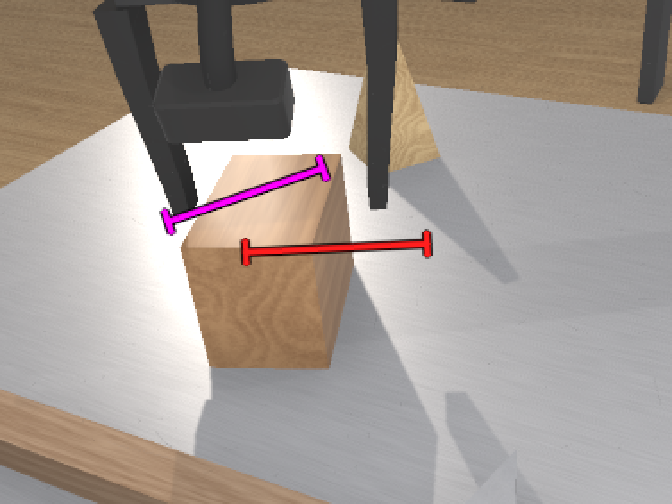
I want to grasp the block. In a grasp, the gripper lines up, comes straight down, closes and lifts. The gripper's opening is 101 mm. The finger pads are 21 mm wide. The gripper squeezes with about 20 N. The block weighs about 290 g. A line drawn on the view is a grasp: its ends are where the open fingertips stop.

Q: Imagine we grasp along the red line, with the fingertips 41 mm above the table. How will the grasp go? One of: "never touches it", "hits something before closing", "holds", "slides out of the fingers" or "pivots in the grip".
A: hits something before closing
